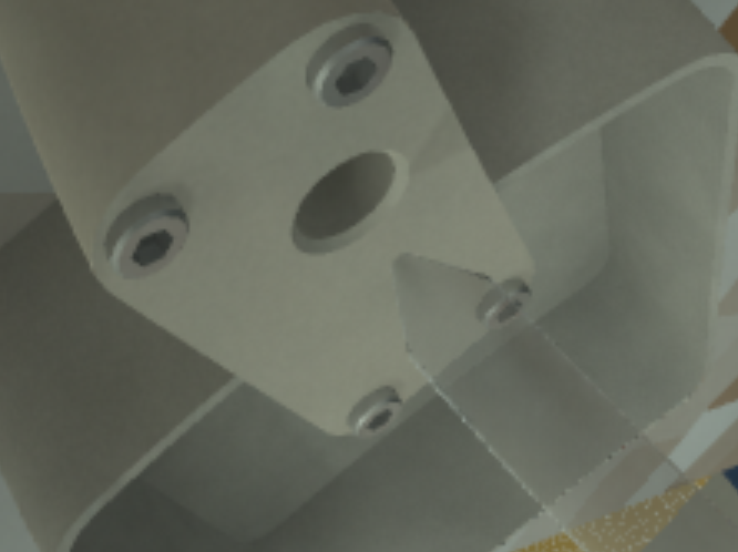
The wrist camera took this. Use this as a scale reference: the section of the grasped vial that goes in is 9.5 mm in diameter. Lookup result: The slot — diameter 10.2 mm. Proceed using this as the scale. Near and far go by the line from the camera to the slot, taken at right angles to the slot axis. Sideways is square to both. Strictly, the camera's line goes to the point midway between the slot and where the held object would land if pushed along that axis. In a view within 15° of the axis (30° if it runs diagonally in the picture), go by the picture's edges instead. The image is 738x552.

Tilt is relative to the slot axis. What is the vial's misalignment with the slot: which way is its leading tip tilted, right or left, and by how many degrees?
Left, 5 degrees
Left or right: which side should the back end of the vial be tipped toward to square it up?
Left
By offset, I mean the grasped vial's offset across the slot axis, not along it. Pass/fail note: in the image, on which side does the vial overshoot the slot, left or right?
Right
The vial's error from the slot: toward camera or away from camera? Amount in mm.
Away from camera, 2 mm.
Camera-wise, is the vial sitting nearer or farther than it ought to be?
farther
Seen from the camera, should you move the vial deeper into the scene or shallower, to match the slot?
Shallower
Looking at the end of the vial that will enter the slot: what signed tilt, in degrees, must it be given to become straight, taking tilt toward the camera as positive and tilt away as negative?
10°
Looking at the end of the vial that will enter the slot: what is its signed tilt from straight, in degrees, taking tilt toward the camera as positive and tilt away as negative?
-10°
